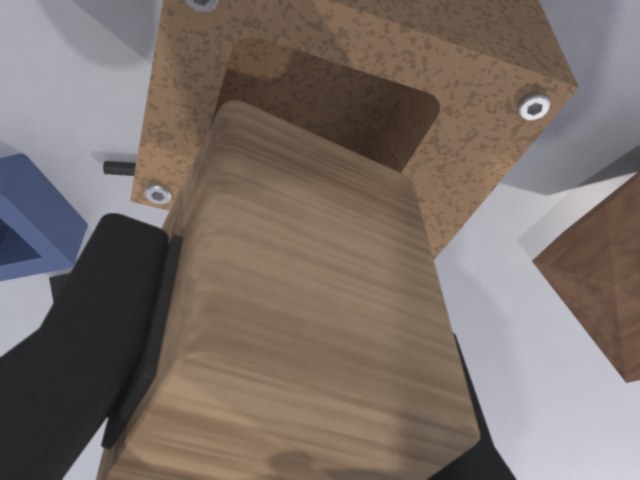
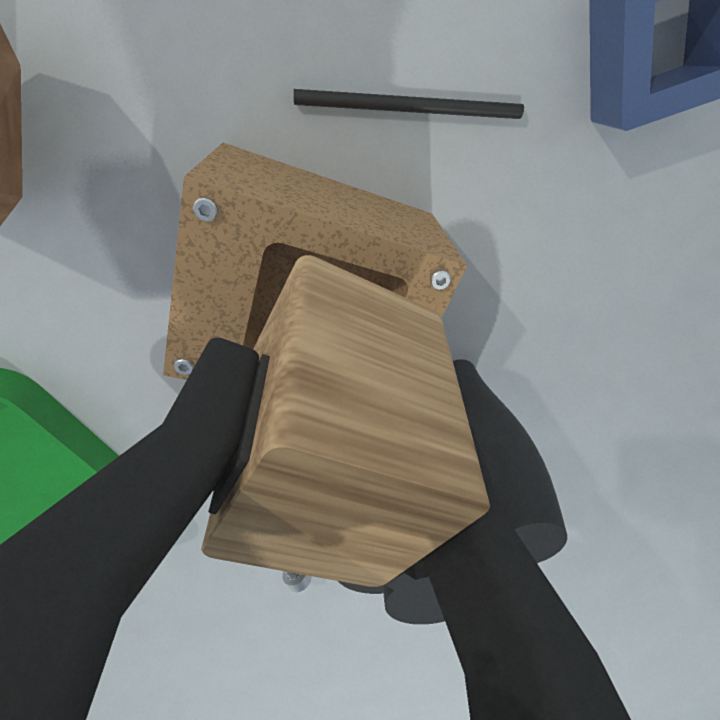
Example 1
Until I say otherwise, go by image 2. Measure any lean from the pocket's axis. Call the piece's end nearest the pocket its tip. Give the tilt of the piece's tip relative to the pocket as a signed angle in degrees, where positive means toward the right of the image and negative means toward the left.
+3°
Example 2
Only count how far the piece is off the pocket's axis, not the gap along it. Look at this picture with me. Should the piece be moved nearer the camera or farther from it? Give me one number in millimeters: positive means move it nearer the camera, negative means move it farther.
-3.7 mm
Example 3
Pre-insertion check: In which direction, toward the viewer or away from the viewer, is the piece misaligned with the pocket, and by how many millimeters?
Toward the viewer, 3.7 mm
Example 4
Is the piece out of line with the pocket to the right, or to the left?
right
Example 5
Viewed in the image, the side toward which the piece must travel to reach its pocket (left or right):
Left
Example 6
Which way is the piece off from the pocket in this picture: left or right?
right
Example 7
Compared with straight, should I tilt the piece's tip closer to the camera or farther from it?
Farther from the camera.
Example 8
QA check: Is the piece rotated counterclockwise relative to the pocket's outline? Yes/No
No
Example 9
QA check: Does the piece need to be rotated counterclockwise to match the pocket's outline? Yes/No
Yes
